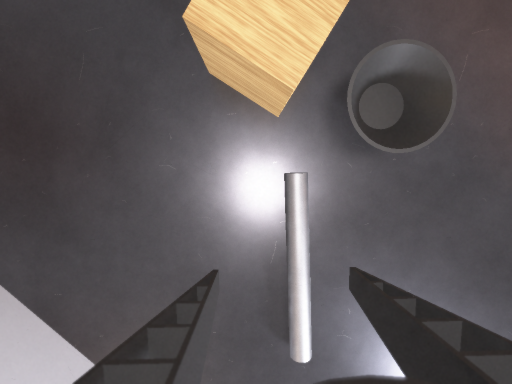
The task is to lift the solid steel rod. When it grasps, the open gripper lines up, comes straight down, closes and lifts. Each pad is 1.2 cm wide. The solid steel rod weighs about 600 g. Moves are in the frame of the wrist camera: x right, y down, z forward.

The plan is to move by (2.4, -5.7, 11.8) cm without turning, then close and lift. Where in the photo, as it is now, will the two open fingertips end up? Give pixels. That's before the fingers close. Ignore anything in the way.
(261, 180) and (331, 179)

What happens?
It swings in the fingers, since they grip too far from its center of mass.

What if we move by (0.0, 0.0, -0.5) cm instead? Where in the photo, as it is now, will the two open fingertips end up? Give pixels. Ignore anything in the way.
(217, 283) and (352, 280)

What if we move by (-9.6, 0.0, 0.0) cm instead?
(34, 280) and (166, 278)
